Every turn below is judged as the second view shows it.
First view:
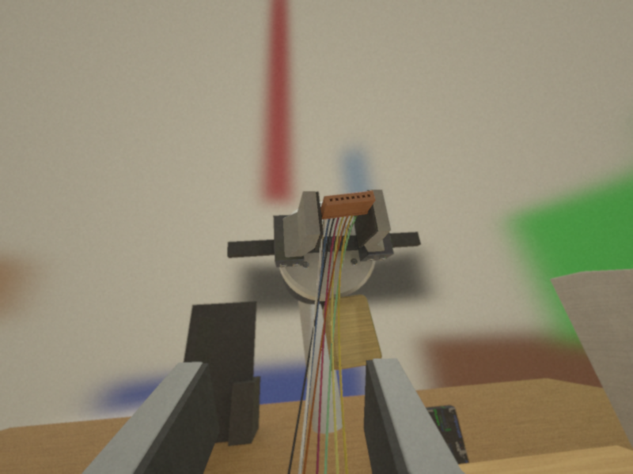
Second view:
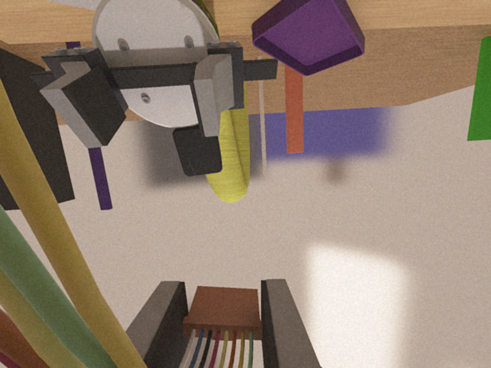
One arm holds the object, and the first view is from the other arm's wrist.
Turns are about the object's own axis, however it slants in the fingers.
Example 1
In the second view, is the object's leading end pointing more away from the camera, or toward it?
Away

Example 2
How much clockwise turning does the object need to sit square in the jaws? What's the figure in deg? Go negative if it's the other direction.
-5
